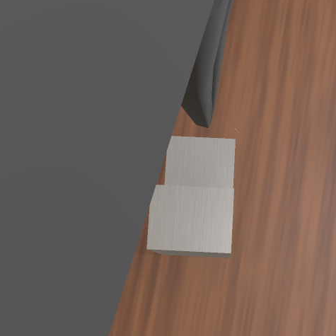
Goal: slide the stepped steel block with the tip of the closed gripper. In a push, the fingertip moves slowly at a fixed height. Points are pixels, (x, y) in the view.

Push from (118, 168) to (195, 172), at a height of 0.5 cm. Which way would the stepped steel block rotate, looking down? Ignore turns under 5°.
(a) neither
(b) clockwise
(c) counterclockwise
b
